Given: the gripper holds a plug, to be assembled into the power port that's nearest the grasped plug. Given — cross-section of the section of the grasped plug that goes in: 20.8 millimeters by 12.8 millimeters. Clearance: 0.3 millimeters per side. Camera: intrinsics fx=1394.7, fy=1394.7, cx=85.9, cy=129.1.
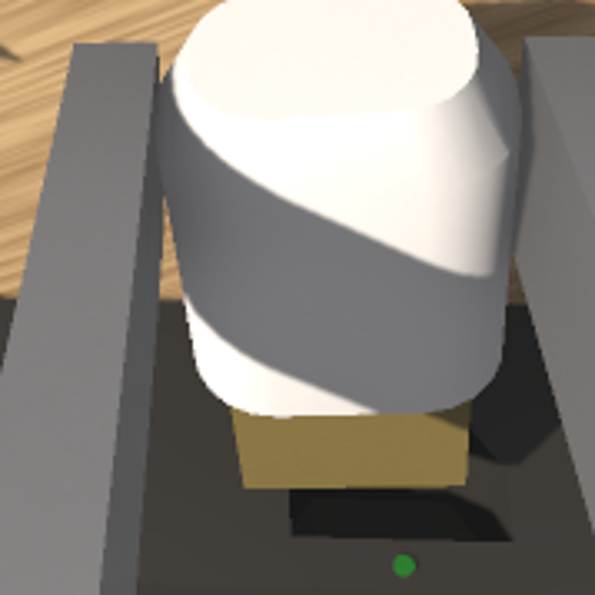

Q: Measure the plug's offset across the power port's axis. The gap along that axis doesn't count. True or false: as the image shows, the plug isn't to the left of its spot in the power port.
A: False
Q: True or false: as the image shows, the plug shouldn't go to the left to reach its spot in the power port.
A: True
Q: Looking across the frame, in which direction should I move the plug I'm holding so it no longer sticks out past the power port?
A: To the right.
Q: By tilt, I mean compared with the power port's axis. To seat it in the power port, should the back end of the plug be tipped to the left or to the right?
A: right
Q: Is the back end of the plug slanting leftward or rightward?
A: It slants leftward.
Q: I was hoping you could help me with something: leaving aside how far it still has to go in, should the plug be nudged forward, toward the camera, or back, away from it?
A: forward
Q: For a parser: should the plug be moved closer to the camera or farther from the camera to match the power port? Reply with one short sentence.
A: It should be moved closer to the camera.
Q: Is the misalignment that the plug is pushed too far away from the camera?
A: Yes
